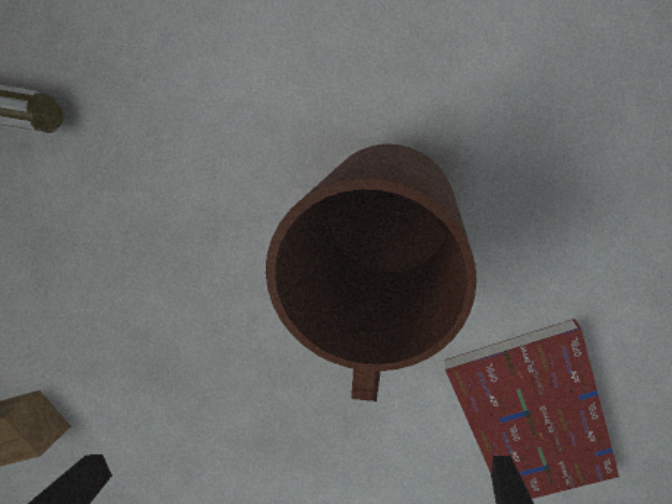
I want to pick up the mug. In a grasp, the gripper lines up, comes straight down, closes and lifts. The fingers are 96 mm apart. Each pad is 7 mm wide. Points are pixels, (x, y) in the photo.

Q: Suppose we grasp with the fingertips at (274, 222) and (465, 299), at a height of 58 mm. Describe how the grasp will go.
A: It's held firmly, and lifts cleanly.
